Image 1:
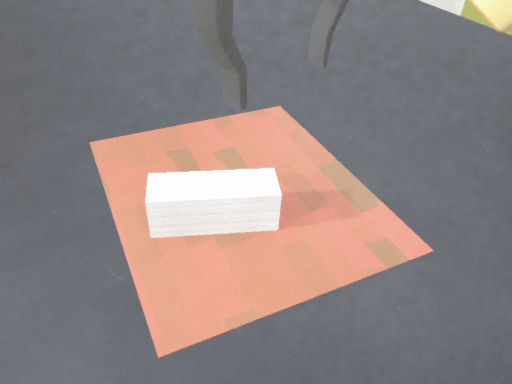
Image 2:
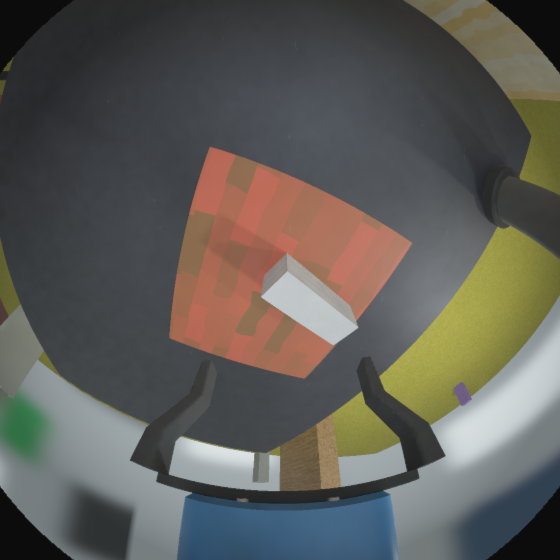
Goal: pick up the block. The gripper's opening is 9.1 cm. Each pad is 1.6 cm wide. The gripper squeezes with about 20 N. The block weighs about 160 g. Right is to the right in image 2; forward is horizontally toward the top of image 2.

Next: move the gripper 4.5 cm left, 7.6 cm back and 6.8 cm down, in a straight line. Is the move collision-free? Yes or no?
Yes

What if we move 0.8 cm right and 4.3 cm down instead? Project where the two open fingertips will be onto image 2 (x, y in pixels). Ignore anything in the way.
(237, 322) and (354, 319)

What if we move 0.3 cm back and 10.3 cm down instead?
(239, 283) and (330, 281)

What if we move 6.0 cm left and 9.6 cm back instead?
(181, 413) and (269, 422)

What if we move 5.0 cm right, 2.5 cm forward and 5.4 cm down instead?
(292, 288) and (404, 285)

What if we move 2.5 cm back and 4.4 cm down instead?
(231, 342) and (339, 340)

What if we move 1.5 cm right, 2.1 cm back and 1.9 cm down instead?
(245, 365) and (364, 360)

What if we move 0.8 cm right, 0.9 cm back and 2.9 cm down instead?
(236, 343) and (356, 340)

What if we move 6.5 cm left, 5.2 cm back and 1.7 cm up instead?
(154, 407) and (259, 422)
